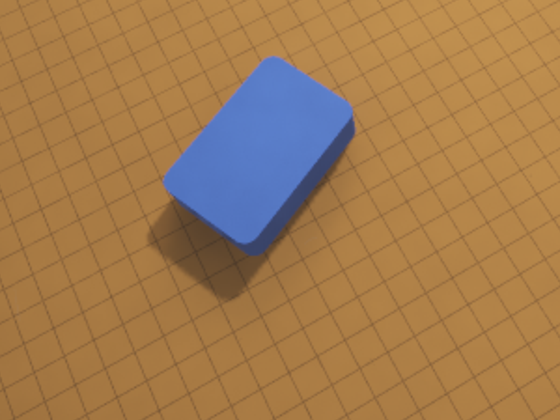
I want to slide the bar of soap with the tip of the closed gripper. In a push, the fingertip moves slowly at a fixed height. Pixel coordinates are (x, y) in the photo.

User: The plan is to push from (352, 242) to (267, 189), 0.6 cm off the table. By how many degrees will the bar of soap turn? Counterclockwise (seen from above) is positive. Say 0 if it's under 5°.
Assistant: -22
